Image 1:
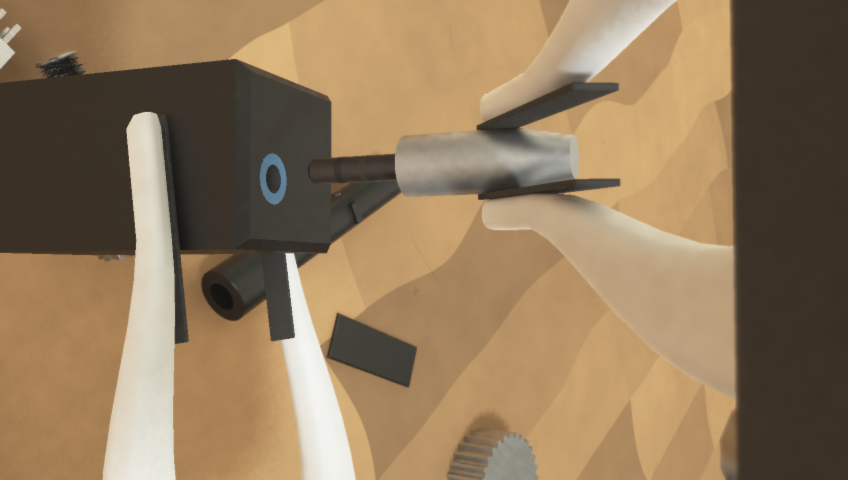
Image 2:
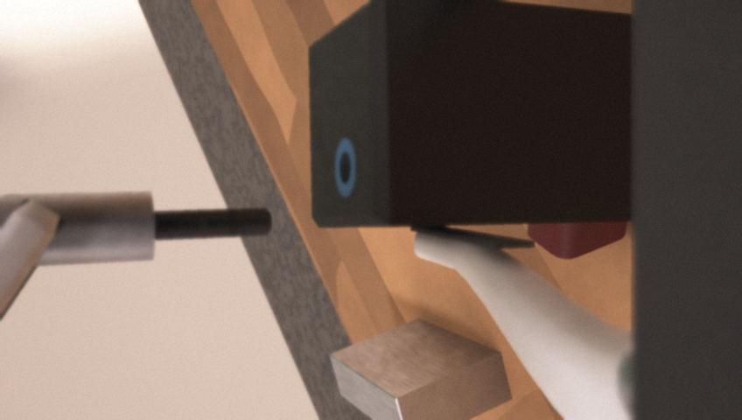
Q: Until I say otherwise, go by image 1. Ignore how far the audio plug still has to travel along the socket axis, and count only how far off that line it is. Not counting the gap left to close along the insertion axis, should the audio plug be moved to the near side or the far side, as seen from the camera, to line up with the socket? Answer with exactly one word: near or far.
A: far

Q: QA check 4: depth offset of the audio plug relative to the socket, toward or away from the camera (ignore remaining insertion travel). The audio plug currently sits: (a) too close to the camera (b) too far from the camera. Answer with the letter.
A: a

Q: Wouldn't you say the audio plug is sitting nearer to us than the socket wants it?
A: Yes

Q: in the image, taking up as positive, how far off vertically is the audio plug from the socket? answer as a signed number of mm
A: +0.8 mm

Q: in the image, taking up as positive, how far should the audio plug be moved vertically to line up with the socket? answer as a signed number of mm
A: -0.8 mm

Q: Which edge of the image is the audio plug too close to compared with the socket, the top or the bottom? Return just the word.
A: top
